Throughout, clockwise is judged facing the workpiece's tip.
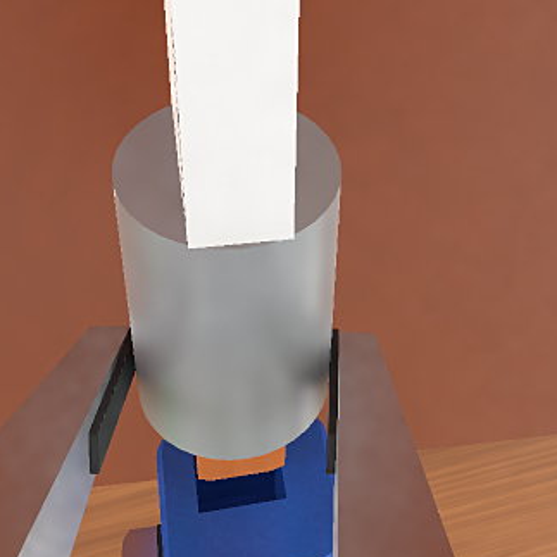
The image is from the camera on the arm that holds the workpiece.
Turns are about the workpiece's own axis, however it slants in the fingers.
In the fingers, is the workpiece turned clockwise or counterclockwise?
Clockwise

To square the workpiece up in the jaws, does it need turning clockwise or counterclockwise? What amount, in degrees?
11° counterclockwise
